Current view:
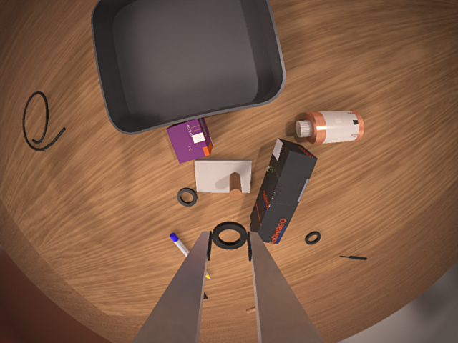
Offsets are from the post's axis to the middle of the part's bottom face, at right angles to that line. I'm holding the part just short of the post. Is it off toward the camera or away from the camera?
It's off away from the camera.

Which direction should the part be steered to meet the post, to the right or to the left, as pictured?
It should be steered to the right.

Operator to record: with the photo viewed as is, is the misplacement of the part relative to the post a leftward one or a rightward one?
Leftward

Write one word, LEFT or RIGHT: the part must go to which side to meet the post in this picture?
RIGHT
